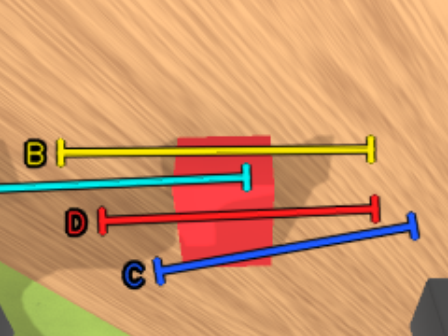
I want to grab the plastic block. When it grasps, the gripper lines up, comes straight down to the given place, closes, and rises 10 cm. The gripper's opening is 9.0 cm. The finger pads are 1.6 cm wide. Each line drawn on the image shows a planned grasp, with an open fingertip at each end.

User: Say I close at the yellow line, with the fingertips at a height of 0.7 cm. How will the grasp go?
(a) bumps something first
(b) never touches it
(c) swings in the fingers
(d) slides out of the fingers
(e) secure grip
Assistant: e
